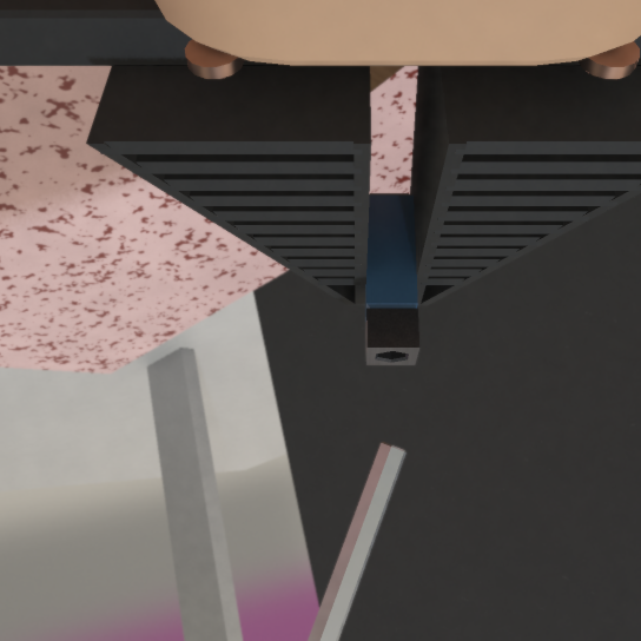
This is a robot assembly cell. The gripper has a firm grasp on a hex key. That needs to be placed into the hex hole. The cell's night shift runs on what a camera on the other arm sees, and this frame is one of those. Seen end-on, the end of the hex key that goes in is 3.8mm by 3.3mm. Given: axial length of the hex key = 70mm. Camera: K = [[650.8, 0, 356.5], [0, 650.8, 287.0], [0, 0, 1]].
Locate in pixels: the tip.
[394, 446]

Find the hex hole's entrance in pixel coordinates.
[391, 356]

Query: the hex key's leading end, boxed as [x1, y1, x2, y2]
[382, 441, 406, 450]

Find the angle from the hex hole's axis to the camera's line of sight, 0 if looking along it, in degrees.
72.0°

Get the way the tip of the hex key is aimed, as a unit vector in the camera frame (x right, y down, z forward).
[0.36, -0.91, 0.20]

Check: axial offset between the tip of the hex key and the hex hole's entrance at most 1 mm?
no

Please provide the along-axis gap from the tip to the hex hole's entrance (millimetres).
11.2 mm

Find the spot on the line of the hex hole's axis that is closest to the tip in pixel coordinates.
[393, 440]

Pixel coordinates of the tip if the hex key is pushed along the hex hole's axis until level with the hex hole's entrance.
[392, 365]

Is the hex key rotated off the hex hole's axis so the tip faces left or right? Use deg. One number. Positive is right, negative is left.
21.9

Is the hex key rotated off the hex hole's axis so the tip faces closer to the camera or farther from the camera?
closer

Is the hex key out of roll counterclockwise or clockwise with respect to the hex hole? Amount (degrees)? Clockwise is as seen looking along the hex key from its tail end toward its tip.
counterclockwise, 11.8°

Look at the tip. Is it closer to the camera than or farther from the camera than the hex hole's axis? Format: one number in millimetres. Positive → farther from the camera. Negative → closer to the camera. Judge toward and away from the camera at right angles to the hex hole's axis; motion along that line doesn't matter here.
3.9

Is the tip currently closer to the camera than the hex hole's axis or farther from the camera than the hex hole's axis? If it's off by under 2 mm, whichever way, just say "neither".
farther

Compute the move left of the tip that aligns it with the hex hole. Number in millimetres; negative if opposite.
0.1
